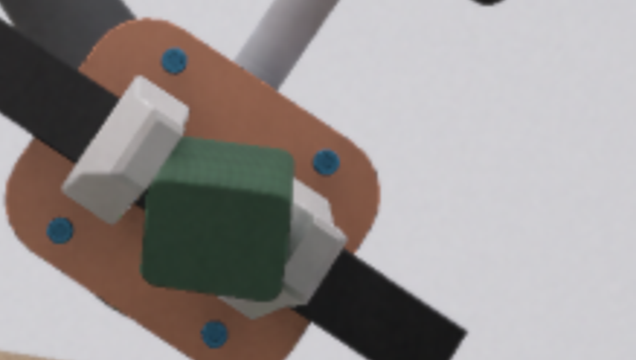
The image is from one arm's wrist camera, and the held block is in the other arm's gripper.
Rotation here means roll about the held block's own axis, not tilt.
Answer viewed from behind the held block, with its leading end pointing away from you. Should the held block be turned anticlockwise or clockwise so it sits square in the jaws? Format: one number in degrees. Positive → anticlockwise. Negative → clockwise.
27
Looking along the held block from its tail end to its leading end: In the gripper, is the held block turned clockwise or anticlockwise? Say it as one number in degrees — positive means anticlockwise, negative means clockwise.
-27
